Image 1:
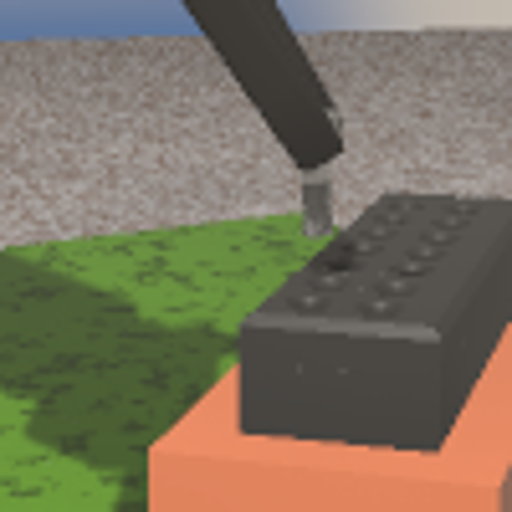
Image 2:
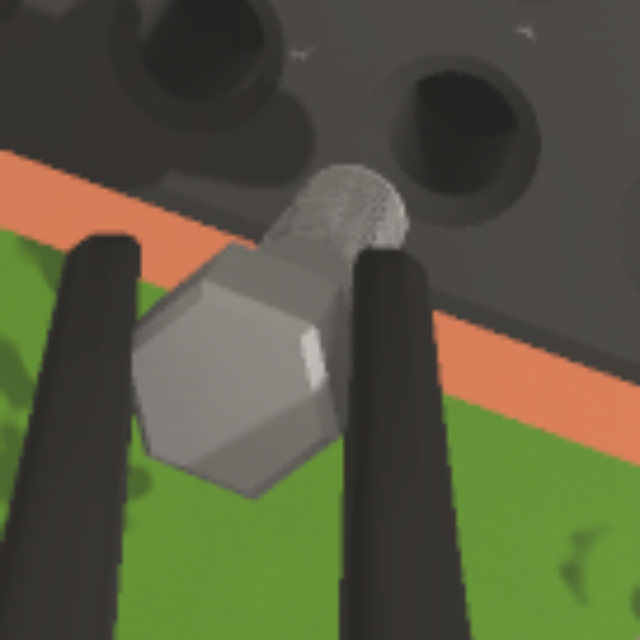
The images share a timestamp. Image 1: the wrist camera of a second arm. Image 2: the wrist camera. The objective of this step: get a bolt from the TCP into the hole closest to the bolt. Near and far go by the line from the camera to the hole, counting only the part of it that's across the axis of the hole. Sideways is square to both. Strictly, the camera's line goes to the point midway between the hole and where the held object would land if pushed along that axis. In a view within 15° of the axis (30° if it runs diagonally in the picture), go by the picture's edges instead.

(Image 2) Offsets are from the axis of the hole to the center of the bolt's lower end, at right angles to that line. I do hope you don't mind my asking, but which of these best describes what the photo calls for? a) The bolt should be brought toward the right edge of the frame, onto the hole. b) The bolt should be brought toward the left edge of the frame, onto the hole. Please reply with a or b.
a
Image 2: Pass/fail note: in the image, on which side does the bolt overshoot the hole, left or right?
Left
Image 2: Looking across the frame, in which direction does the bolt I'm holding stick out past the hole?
To the left.
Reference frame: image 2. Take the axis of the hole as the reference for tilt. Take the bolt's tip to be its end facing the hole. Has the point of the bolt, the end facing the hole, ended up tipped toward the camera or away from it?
Toward the camera
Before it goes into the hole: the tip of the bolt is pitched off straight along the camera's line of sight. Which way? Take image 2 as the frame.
Toward the lens
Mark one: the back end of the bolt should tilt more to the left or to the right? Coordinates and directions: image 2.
right
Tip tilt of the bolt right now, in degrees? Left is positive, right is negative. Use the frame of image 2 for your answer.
-4°
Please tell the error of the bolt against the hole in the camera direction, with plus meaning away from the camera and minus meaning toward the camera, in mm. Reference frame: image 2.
+3 mm
